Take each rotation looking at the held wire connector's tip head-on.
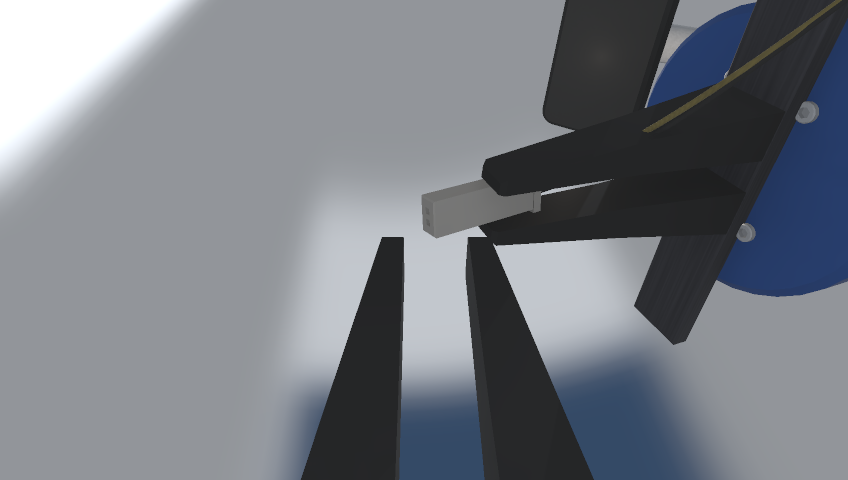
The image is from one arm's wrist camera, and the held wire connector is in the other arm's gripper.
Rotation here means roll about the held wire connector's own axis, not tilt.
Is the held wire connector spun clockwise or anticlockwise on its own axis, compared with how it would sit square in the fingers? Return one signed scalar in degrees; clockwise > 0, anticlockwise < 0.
-14
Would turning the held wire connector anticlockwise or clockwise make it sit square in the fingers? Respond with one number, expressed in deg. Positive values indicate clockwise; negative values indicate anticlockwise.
14
